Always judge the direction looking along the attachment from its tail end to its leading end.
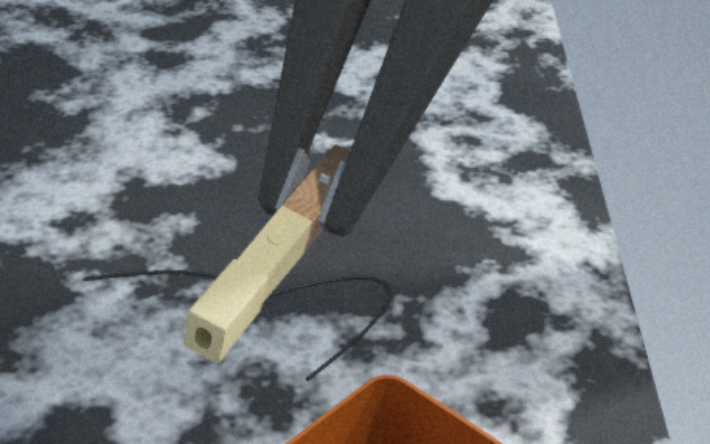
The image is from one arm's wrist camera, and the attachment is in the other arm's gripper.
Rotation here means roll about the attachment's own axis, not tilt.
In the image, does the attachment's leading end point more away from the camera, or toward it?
toward

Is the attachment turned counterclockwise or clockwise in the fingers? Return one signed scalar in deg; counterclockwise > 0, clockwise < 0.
13.8

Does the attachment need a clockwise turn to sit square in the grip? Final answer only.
yes
